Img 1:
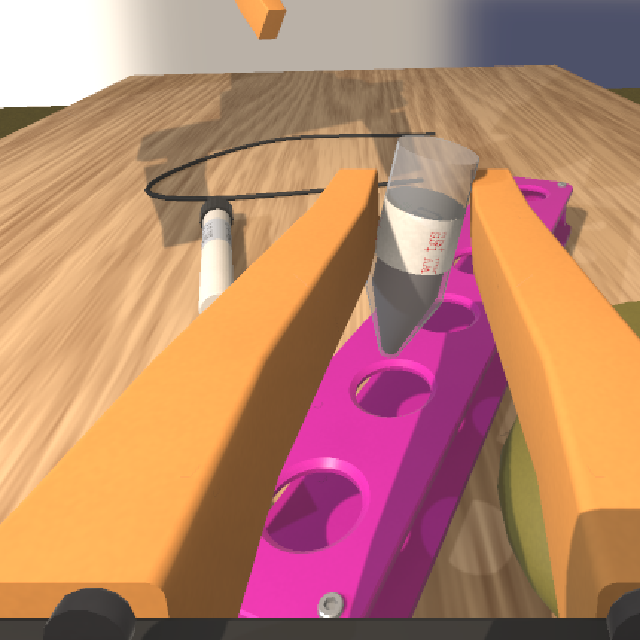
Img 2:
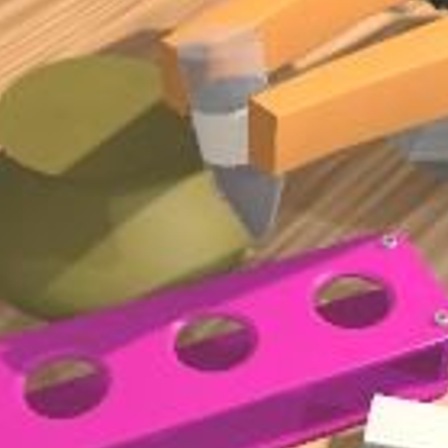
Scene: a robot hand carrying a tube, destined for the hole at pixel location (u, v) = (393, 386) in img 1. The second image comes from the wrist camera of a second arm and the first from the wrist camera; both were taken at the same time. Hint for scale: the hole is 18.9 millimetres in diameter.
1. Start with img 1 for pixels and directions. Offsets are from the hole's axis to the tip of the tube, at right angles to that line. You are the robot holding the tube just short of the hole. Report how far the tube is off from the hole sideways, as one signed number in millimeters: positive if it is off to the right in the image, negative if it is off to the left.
-1 mm
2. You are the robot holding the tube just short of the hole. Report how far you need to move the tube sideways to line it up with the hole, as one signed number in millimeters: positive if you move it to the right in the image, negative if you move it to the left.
+1 mm
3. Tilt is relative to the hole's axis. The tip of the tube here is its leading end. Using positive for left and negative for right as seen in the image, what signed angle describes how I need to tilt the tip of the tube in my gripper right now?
-14°
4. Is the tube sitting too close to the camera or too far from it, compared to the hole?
Too close
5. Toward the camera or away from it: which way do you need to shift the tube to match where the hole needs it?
Away
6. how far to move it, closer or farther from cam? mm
farther, 17 mm
